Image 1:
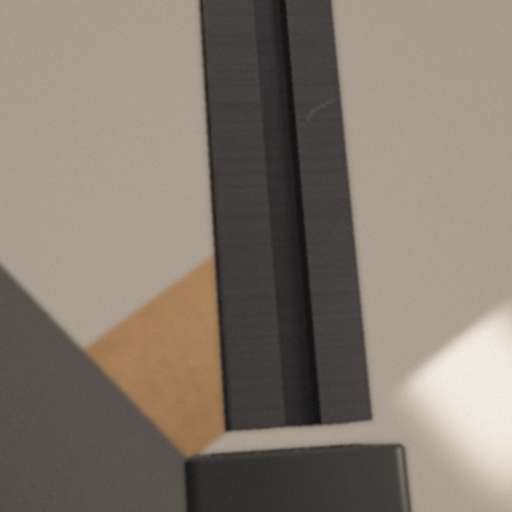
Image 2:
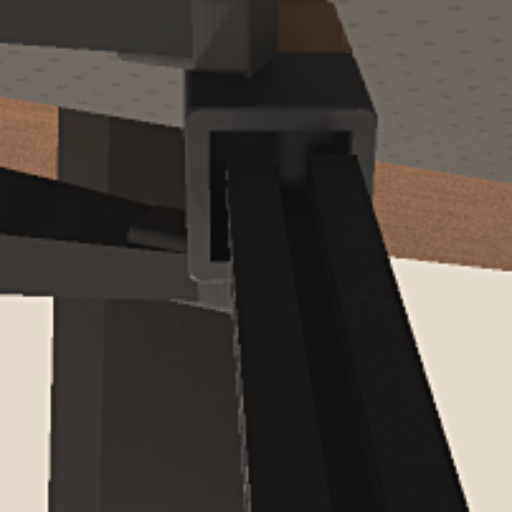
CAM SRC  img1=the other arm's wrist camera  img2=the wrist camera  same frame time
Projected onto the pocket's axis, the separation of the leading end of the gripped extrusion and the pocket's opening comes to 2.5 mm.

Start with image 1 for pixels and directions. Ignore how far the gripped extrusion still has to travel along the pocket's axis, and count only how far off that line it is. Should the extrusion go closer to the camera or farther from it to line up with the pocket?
Closer
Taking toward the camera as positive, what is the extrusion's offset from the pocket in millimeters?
-1.3 mm
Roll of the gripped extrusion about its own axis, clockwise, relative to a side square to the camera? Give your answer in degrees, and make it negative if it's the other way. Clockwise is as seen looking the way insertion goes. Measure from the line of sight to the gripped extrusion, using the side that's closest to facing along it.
-9
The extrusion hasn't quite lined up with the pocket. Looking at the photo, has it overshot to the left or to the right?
It has overshot to the right.
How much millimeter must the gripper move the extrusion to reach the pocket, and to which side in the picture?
1.2 mm to the left
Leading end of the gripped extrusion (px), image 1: (292, 427)
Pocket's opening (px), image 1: (283, 449)
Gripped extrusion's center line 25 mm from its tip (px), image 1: (276, 221)
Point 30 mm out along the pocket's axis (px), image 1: (264, 198)
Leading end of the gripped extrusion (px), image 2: (291, 216)
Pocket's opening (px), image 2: (280, 198)
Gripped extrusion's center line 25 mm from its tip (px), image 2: (309, 317)
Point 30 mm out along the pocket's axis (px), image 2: (299, 318)
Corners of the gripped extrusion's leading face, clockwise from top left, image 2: (225, 158), (356, 153), (353, 272), (229, 276)
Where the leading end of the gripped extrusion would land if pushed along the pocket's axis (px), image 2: (290, 208)
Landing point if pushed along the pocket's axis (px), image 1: (294, 448)
